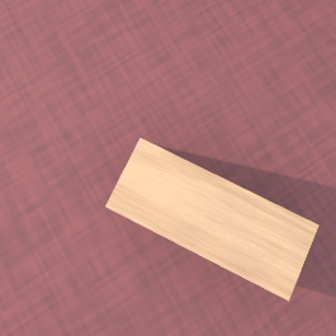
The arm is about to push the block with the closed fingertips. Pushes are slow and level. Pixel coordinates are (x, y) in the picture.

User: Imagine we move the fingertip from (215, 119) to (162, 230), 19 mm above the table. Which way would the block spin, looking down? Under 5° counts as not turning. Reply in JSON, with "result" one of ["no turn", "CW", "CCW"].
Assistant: {"result": "CCW"}
